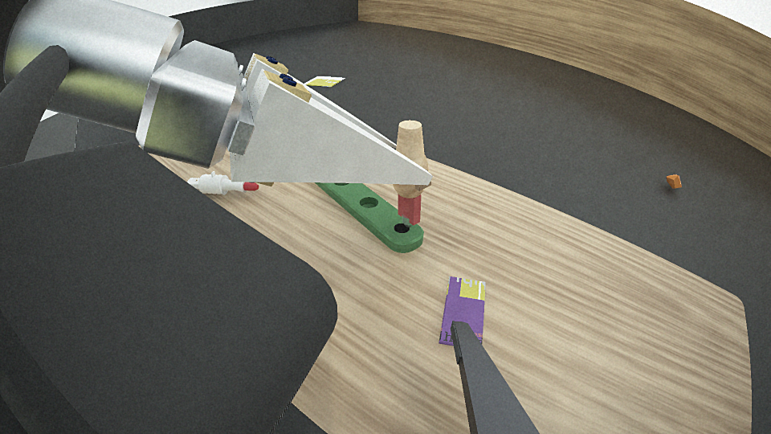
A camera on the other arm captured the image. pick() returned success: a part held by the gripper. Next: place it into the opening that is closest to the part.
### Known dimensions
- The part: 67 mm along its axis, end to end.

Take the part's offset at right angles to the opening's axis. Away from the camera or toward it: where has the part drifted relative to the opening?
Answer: Away from it
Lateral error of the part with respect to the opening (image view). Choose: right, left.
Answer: Right
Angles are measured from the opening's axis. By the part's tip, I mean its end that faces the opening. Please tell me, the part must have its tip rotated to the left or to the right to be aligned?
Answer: To the left.
